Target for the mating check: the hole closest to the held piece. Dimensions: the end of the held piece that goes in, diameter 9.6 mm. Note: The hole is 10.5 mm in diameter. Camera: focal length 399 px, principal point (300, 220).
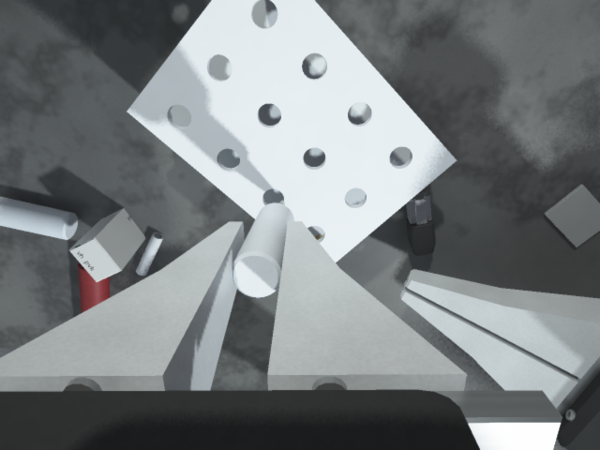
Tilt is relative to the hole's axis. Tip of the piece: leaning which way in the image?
Right
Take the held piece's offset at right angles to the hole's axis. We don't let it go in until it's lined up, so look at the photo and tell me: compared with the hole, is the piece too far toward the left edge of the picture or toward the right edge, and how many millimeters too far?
Toward the right edge, 5 mm
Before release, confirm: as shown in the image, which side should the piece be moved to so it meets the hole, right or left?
Left
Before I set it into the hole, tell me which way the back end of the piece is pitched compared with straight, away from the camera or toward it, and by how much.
Toward the camera by 6°
